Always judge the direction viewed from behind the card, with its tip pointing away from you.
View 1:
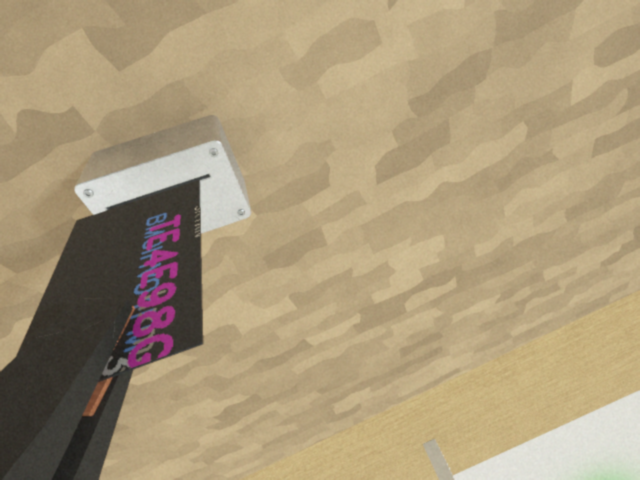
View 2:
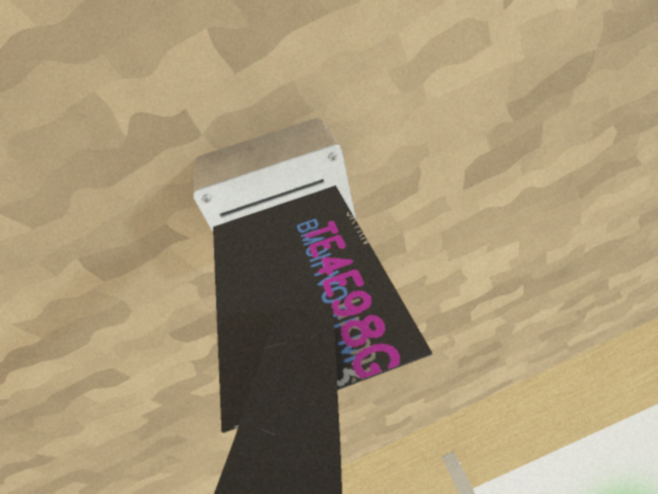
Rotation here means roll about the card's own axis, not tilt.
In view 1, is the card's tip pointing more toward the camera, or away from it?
Away
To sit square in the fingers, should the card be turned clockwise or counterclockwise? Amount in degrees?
10.3° clockwise
